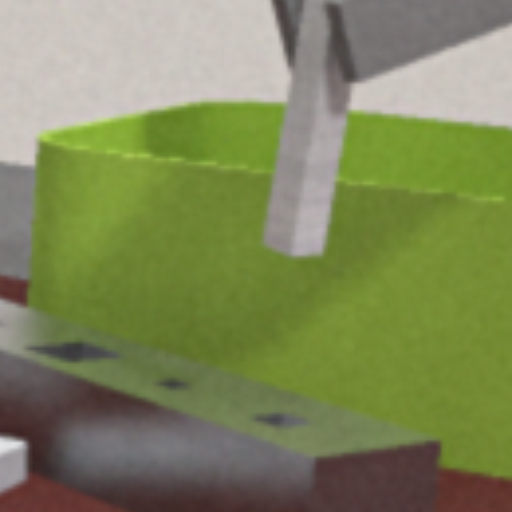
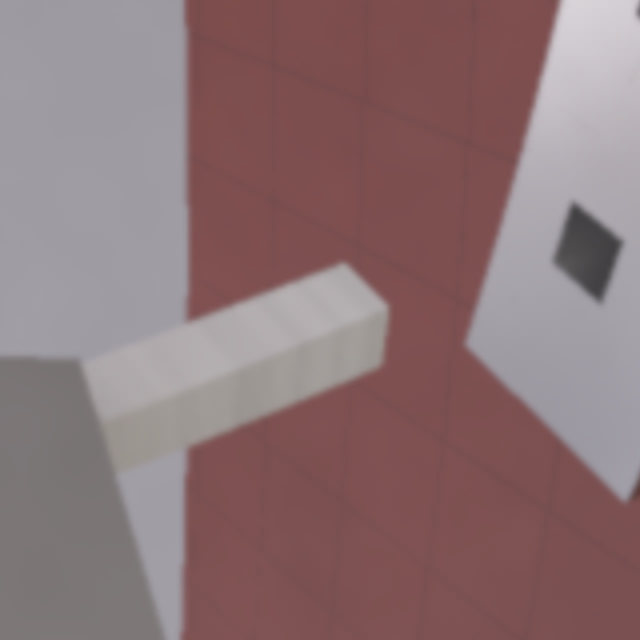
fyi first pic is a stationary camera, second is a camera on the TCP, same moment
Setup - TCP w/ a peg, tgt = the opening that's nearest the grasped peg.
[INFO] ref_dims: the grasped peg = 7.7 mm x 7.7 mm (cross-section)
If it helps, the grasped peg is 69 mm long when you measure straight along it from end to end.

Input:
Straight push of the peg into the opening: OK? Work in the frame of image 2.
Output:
Not yet. Tilt the peg's back end 5° toward the top of the picture and 6° toward the viewer, pivoting on its tip. Move the peg 0.6 mm toward the viewer. Then push it straight in.
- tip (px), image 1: (292, 248)
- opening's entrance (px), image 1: (281, 420)
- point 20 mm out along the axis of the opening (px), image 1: (290, 313)
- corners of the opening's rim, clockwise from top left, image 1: (247, 417), (283, 412), (315, 423), (279, 428)
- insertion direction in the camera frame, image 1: [-0.05, 0.98, 0.22]
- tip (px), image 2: (362, 314)
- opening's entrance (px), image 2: (586, 252)
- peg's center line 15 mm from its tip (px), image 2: (234, 366)
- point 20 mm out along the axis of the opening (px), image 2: (456, 292)
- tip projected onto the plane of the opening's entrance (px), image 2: (582, 249)
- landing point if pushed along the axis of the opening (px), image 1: (278, 420)
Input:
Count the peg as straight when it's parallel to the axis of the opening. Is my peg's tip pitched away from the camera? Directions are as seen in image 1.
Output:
Yes.
